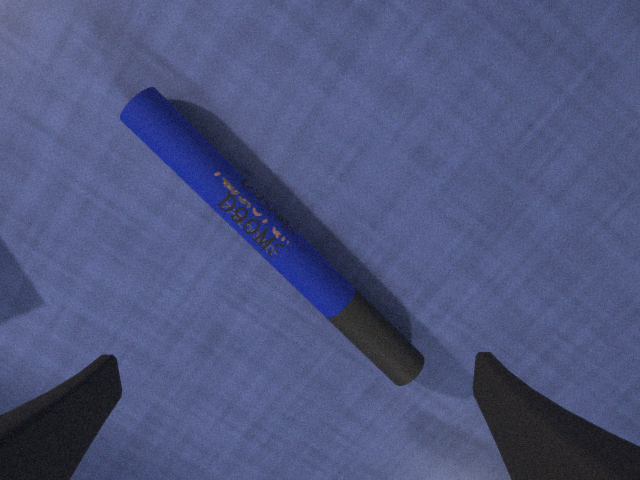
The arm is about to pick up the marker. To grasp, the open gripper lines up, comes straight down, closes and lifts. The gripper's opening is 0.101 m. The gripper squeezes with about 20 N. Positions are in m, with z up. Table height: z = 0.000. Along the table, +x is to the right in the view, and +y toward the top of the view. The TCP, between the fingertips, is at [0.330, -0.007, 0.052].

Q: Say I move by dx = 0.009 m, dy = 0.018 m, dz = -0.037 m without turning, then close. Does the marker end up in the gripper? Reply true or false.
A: false
